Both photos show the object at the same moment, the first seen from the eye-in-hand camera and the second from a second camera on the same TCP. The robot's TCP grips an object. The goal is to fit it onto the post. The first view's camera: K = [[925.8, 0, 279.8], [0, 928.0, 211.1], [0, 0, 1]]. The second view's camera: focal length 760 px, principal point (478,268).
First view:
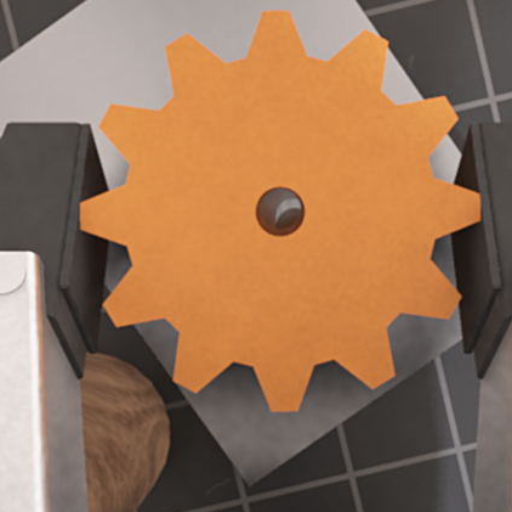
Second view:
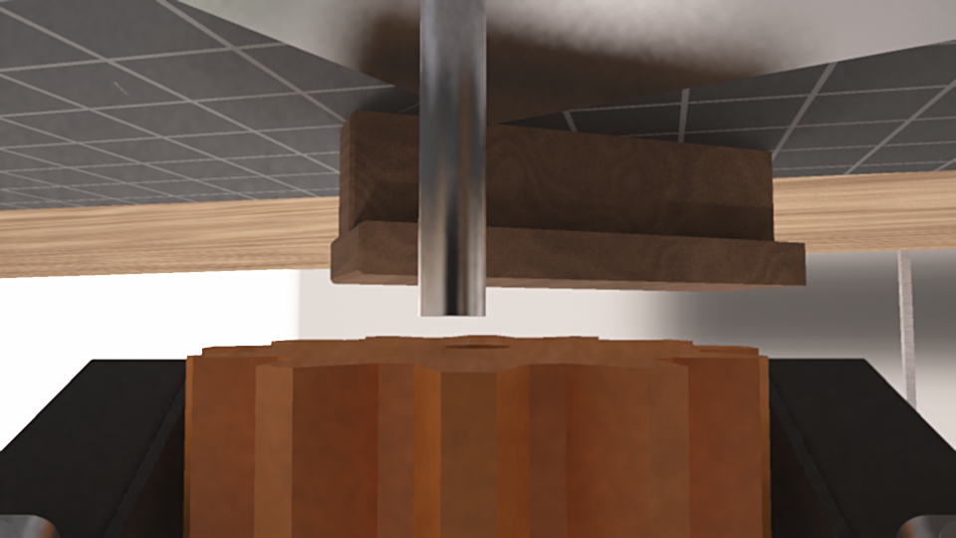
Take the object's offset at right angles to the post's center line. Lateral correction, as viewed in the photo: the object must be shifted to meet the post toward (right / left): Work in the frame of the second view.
Left
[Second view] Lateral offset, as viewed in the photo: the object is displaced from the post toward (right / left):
Right
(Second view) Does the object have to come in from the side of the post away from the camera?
Yes
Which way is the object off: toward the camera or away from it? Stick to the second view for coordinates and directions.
Away from the camera, 3 mm.
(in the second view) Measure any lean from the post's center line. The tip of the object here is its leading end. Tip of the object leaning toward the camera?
Yes
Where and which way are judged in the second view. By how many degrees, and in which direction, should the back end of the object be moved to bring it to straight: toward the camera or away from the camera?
2°, toward the camera
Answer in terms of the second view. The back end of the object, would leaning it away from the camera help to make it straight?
No
